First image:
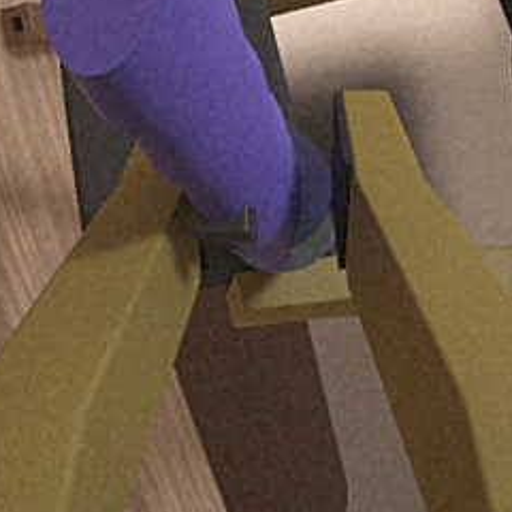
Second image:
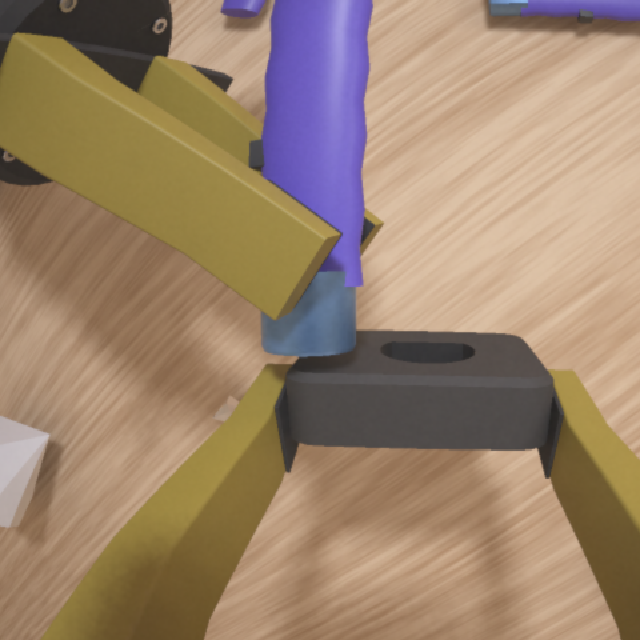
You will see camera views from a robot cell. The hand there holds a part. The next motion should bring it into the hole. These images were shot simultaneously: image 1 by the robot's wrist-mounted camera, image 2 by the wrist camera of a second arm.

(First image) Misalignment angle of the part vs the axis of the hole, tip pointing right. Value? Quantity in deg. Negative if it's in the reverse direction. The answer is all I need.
6
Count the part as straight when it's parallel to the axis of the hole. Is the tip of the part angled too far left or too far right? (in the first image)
Too far right
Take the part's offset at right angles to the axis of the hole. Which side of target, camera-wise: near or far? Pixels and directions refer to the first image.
Near.
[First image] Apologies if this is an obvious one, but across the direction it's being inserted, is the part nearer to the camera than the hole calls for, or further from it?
nearer
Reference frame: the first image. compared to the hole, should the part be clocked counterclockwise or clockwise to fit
counterclockwise
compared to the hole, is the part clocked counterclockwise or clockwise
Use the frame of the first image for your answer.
clockwise
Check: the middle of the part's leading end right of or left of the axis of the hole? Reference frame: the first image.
Right
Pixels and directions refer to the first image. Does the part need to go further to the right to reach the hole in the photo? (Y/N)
N
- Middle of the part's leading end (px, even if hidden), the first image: (282, 215)
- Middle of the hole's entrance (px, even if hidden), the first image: (175, 109)
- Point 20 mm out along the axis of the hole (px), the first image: (154, 62)
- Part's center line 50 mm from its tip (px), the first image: (213, 108)
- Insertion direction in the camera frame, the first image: [0.06, 0.36, 0.93]
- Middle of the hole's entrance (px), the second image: (427, 349)
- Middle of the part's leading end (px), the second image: (308, 348)
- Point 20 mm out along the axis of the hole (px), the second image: (429, 267)
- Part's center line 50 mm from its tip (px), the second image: (312, 118)
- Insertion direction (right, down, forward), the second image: [-0.02, 0.93, 0.36]
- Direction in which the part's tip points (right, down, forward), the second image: [-0.02, 0.97, 0.26]
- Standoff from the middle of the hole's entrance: 3.9 mm
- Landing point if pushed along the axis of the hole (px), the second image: (309, 365)
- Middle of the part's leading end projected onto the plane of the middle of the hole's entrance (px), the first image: (283, 221)
